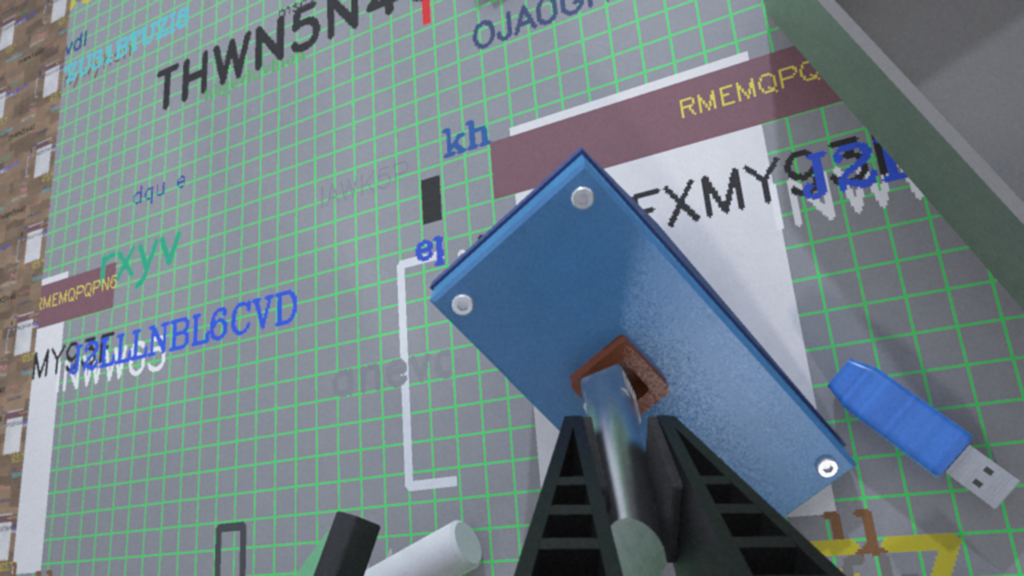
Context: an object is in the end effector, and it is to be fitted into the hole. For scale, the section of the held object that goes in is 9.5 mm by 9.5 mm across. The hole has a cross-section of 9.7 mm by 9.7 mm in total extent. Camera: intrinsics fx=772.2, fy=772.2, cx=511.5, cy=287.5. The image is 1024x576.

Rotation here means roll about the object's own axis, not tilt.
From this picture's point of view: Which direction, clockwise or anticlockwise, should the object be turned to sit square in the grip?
Clockwise

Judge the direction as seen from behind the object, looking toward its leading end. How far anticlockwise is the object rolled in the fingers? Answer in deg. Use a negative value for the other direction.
27

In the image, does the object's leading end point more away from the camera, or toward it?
Away
